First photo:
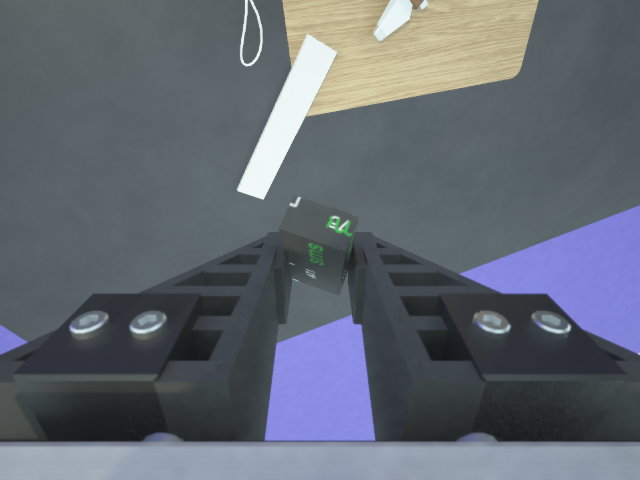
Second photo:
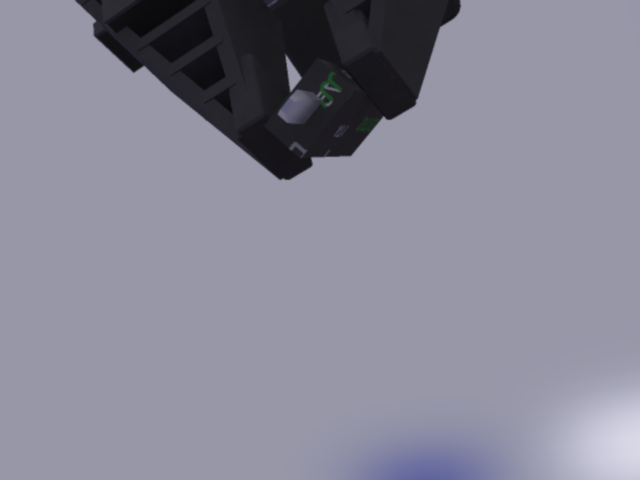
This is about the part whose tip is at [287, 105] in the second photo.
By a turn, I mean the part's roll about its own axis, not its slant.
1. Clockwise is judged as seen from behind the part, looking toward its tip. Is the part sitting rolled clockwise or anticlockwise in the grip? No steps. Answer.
clockwise
